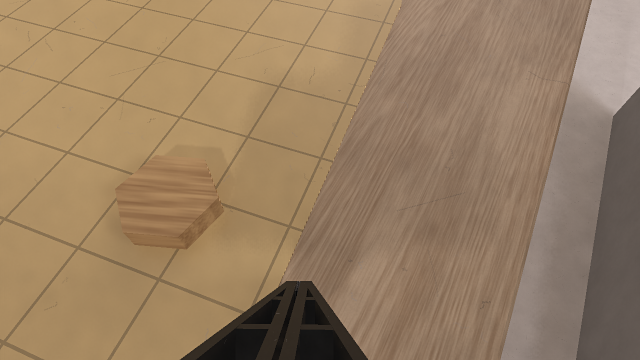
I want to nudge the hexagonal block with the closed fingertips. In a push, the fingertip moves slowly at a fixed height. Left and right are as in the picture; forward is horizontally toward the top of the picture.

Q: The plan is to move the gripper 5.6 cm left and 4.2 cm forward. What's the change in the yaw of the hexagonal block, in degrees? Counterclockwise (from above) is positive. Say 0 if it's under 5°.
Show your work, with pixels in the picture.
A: The push goes from (299, 300) to (185, 213).
In the picture, it goes mostly left.
The center of mass is at (170, 200).
The push's line passes through the center of mass.
Pushing left, through the center of mass, slides it with almost no turn.
Answer: 0

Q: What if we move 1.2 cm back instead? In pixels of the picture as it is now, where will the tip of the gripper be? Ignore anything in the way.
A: (298, 329)
